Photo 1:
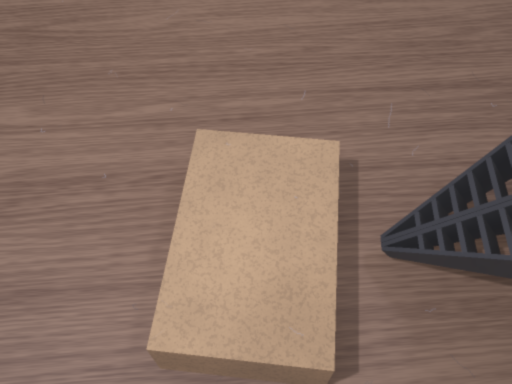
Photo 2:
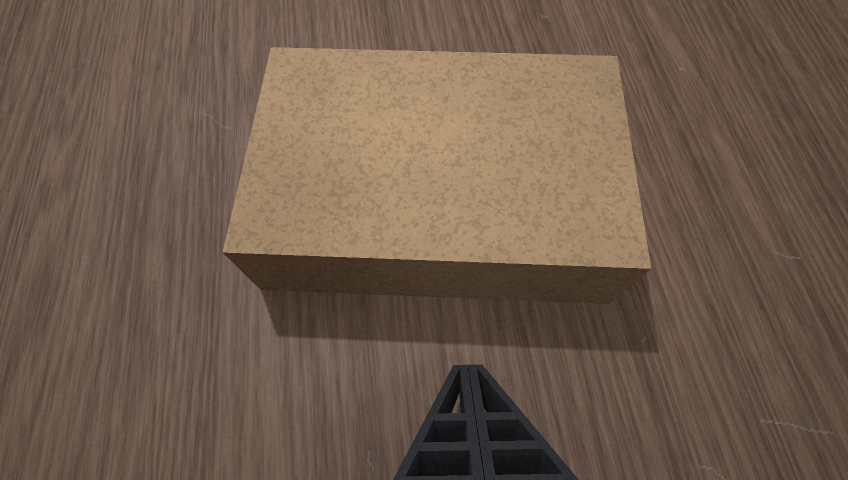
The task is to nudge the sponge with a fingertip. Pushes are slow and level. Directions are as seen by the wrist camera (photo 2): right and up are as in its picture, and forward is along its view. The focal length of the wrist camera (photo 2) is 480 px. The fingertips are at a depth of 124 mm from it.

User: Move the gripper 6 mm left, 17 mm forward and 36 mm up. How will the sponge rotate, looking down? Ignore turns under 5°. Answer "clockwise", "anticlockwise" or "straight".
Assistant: straight

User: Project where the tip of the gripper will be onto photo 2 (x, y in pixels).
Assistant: [441, 236]
